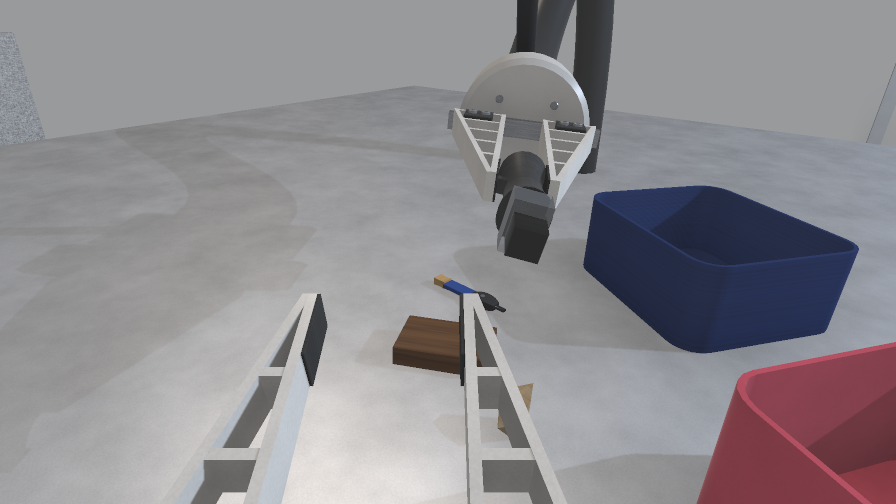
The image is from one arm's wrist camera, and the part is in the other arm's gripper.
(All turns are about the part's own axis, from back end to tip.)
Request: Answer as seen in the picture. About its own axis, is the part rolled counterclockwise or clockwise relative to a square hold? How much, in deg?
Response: clockwise, 9°
